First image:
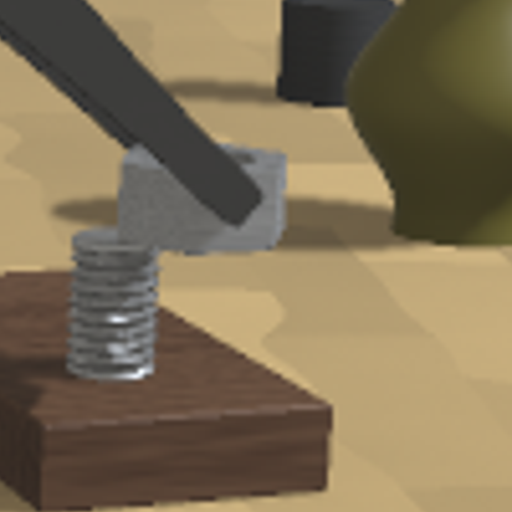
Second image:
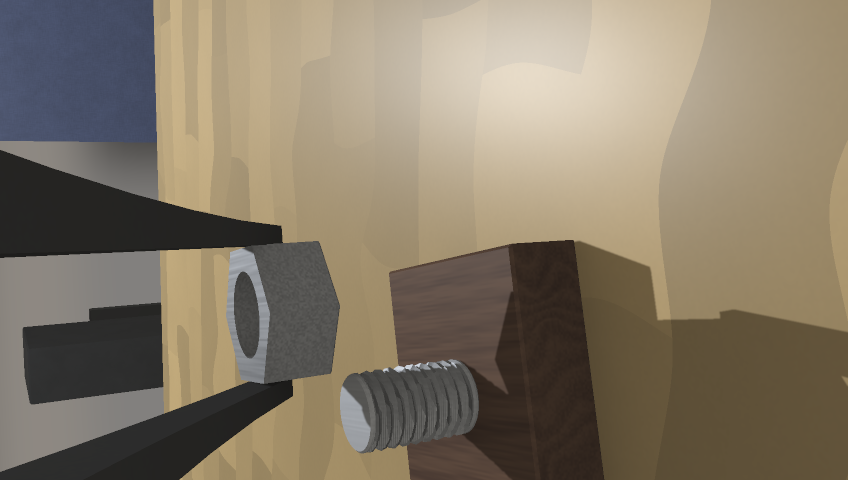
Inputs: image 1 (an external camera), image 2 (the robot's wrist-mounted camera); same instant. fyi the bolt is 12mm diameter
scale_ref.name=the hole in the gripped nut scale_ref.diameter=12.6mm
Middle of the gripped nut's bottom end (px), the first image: [200, 237]
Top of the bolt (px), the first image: [116, 237]
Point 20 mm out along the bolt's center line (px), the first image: [123, 86]
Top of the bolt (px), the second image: [354, 413]
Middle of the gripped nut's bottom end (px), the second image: [312, 307]
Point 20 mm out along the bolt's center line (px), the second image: [218, 436]
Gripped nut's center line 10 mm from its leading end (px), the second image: [247, 314]
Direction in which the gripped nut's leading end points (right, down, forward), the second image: [0.87, -0.06, 0.49]
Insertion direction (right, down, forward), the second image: [0.87, -0.05, 0.49]
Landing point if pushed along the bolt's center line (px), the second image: [333, 305]
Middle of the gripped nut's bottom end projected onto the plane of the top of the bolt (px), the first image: [198, 263]
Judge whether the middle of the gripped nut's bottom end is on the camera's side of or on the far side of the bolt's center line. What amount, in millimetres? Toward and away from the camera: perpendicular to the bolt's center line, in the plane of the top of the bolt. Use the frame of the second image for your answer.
Far side, 3.5 mm
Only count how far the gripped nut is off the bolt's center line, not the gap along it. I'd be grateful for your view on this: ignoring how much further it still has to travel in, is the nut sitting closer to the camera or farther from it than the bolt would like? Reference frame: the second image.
farther
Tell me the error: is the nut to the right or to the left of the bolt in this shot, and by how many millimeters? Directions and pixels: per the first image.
To the right, 10.5 millimeters
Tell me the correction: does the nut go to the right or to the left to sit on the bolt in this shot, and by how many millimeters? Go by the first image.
To the left, 10.5 millimeters
